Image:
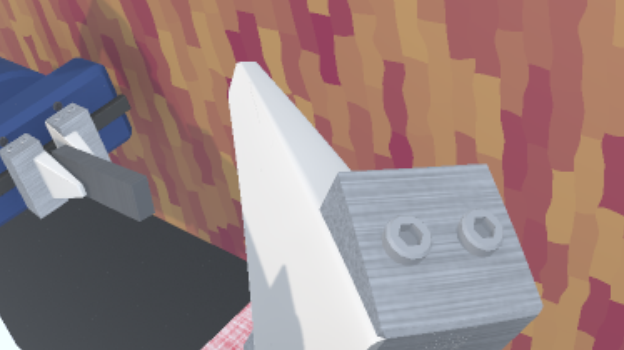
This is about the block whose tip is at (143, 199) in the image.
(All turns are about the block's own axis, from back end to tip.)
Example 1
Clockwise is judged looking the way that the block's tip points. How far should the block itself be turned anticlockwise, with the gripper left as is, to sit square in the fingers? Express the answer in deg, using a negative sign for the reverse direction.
-10.1

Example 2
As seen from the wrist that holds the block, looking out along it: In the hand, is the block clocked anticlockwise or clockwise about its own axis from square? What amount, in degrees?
10.1° anticlockwise
